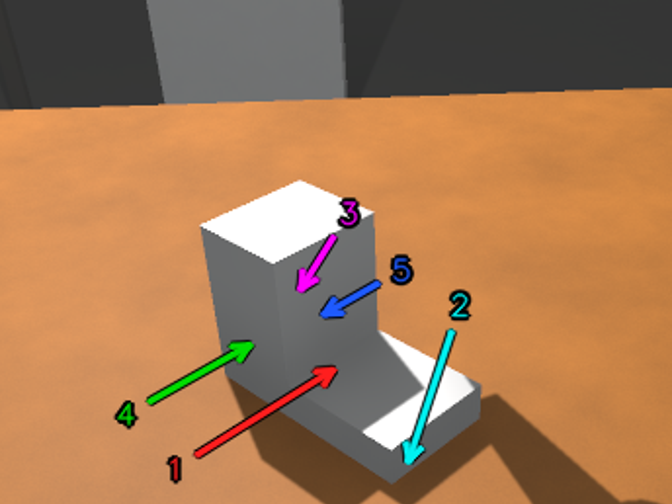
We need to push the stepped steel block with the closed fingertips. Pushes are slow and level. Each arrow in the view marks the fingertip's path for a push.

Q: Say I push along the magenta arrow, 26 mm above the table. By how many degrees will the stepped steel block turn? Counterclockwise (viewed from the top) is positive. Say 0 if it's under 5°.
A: 18

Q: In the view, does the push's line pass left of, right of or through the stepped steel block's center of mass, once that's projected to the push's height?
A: Left of it

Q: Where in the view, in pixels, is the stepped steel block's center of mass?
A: [316, 322]

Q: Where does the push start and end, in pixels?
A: From [333, 237] to [301, 288]
